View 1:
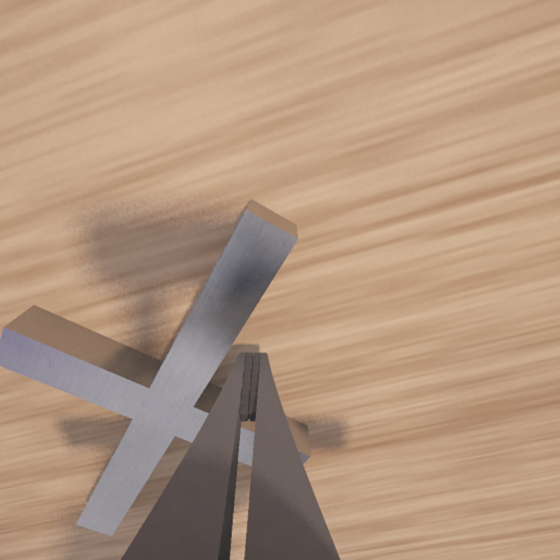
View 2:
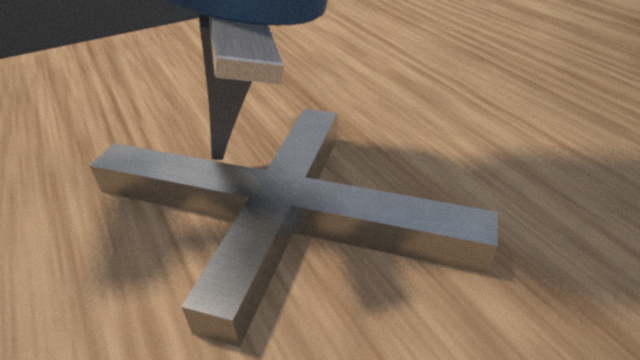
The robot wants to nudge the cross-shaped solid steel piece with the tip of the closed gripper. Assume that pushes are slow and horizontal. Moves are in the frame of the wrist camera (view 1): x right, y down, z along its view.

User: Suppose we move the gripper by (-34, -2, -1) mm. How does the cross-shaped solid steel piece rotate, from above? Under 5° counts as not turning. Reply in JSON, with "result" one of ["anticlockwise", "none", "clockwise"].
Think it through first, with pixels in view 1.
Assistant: The push goes from (253, 356) to (156, 351).
In view 1, it goes mostly left.
The center of mass is at (168, 398). Projected to the push's height, it's at (166, 404).
The push's line passes above the center of mass.
Pushing left, above the center of mass, turns it counterclockwise.
Answer: {"result": "anticlockwise"}

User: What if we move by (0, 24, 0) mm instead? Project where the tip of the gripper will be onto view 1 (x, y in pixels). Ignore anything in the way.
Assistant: (253, 425)

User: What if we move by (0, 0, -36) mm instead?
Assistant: (242, 388)

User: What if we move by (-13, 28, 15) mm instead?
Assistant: (223, 418)
